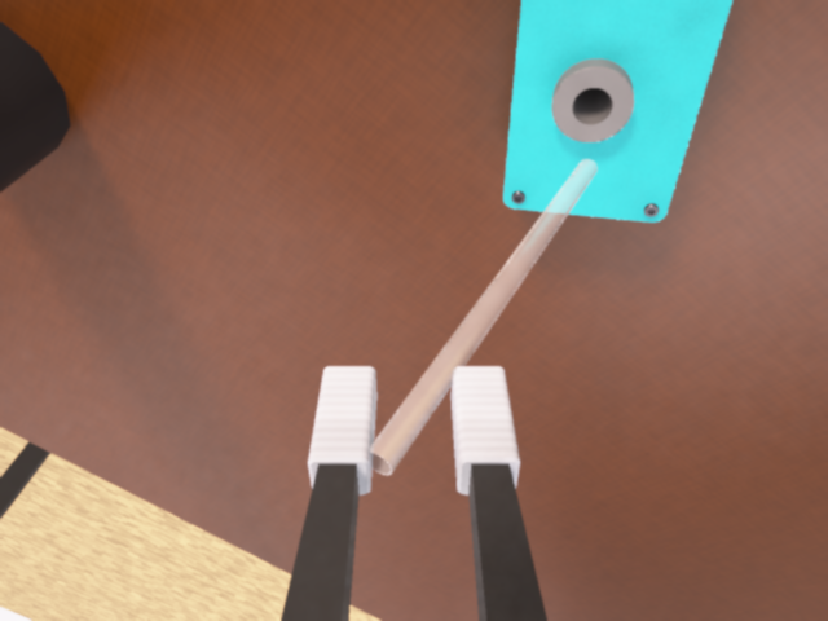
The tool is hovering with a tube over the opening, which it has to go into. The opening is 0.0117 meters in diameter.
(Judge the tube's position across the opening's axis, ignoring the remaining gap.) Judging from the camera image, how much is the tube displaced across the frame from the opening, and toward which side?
1 mm toward the left

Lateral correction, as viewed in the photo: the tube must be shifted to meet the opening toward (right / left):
Right

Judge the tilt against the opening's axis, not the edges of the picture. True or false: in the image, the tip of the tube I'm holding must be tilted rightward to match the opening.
False

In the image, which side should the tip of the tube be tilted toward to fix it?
Left

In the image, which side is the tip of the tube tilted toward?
Right

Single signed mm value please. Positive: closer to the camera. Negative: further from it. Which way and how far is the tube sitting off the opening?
-7

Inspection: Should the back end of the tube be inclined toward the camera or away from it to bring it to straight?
The back end should be inclined 4° away from the camera.

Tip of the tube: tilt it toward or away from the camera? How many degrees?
Toward, 4°

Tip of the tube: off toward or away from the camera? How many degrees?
Away, 4°
